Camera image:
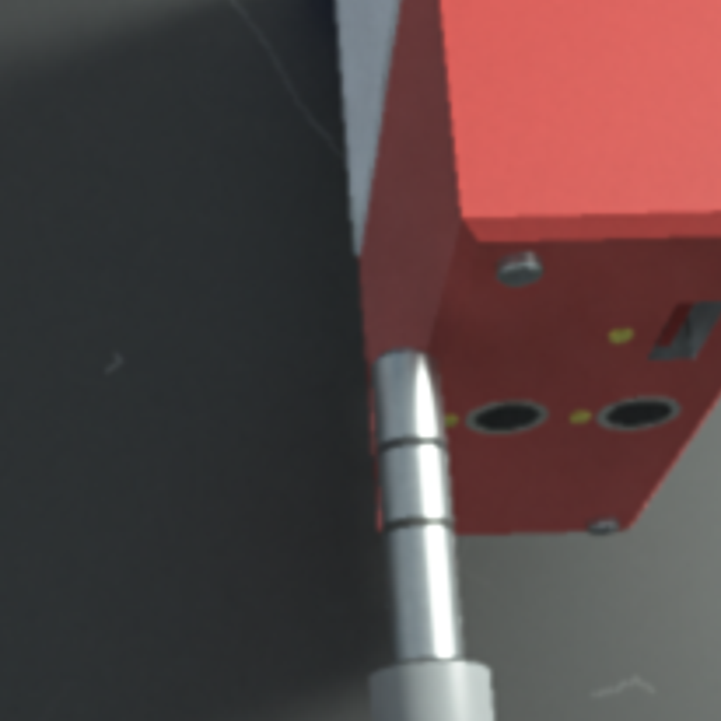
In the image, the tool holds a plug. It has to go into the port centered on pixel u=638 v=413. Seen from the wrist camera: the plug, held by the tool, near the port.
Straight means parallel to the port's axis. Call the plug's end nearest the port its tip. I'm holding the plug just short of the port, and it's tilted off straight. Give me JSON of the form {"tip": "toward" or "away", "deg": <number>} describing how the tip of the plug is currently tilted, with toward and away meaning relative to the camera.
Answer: {"tip": "toward", "deg": 2}
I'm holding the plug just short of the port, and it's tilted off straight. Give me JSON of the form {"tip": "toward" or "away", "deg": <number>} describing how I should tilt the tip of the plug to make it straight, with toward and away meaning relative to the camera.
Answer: {"tip": "away", "deg": 2}
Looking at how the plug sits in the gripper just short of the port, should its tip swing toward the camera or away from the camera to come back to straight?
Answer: Its tip should swing 2° away from the camera.
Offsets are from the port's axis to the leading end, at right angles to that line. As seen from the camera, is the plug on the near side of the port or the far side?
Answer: near
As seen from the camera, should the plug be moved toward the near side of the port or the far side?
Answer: far
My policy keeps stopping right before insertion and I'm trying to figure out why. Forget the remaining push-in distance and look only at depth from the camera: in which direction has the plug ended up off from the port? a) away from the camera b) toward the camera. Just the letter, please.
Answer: b
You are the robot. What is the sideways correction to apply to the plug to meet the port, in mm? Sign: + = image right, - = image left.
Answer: +22 mm
